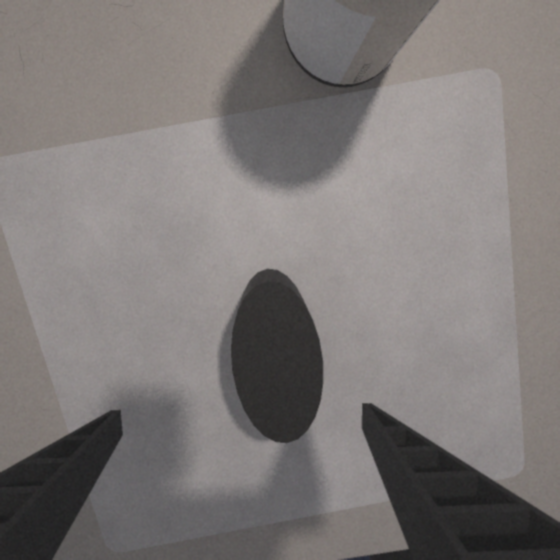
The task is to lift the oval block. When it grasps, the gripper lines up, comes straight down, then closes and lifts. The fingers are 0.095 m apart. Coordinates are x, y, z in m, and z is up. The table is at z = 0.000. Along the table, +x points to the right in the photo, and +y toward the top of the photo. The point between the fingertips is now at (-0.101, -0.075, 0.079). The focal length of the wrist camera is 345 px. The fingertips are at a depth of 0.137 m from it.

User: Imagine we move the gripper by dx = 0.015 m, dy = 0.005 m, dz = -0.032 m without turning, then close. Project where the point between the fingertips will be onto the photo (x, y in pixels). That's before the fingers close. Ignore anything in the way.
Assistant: (278, 372)

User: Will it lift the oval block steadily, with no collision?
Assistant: No.
